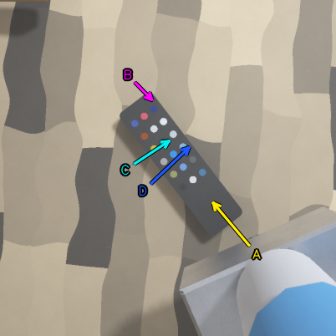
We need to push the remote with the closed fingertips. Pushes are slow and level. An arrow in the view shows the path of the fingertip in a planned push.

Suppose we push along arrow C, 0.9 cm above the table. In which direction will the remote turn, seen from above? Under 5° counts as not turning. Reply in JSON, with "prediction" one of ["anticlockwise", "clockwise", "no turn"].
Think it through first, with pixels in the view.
The push goes from [134, 163] to [168, 141].
In the view, it goes mostly right.
The center of mass is at [181, 163].
The push's line passes above the center of mass.
Pushing right, above the center of mass, turns it clockwise.
Answer: {"prediction": "clockwise"}
